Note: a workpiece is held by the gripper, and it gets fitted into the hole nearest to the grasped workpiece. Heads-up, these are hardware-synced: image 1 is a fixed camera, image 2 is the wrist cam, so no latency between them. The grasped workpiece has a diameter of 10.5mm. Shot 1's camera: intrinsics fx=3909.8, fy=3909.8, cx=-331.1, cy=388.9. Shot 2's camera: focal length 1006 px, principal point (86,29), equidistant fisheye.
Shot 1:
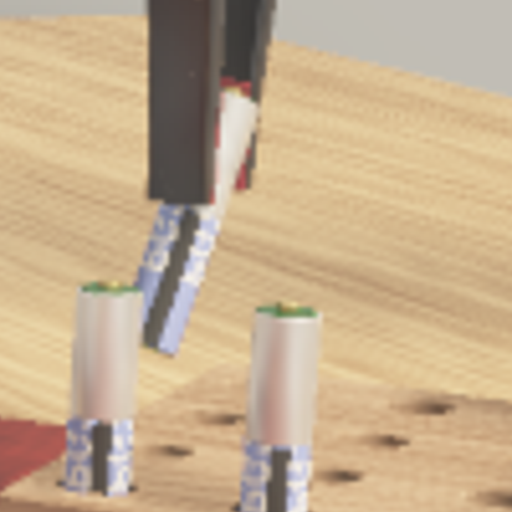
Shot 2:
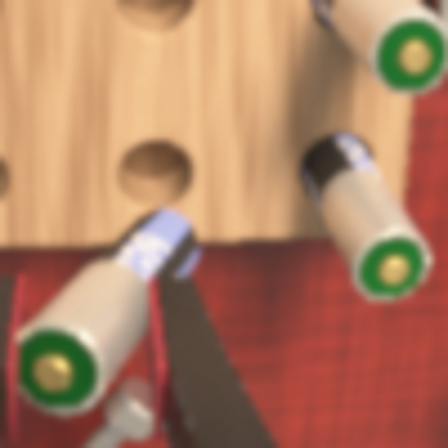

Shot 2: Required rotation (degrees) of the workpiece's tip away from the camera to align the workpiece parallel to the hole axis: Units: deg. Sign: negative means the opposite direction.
-13
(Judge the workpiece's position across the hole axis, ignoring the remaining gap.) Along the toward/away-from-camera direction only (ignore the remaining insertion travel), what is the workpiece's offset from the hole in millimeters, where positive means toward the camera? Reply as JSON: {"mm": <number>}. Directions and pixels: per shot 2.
{"mm": -3}
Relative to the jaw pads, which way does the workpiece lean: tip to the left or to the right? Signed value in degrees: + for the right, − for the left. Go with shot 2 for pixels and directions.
19
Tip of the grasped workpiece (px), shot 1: (145,348)
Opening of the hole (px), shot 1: (155,449)
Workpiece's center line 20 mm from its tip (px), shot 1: (184,233)
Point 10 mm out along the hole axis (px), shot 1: (159,390)
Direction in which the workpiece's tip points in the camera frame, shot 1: [-0.32, 0.95, 0.00]
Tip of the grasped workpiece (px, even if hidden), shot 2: (163,243)
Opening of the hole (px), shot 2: (155,176)
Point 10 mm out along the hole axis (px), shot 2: (160,204)
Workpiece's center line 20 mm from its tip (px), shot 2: (122,291)
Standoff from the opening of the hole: 17 mm
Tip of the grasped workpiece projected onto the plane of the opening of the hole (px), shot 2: (155,193)
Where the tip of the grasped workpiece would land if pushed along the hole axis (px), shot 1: (138,446)
